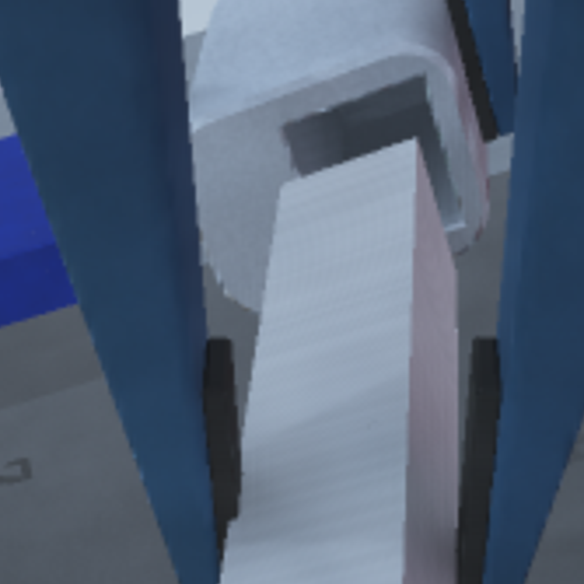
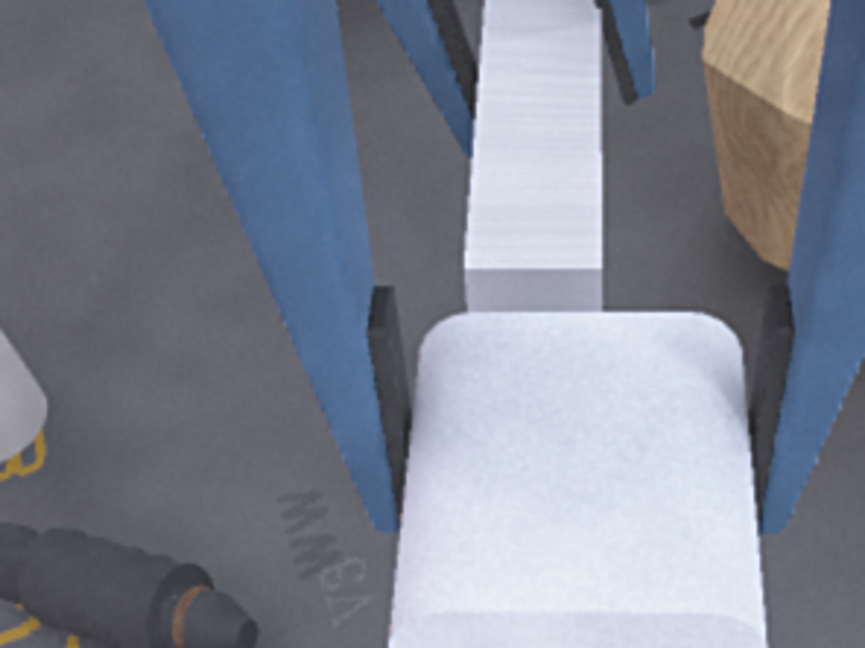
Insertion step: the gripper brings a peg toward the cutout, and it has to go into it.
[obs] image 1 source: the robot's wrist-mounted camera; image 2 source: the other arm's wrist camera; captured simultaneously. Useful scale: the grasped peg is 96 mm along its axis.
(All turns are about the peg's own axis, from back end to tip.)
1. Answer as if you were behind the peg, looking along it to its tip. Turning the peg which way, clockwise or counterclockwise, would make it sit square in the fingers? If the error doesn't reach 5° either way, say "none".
Clockwise
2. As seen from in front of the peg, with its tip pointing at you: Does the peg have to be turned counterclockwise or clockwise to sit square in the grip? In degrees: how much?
Counterclockwise, 19°
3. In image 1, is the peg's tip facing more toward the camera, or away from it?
Away
